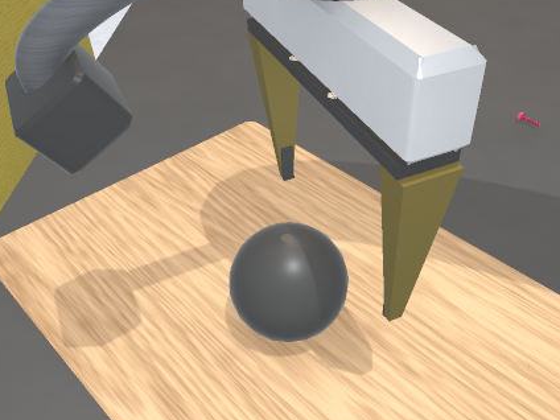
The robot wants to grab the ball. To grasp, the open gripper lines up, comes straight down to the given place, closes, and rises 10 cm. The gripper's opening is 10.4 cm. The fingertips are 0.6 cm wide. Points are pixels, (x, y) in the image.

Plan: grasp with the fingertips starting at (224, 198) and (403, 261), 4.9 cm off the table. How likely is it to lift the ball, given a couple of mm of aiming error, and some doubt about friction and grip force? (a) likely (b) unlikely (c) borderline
b
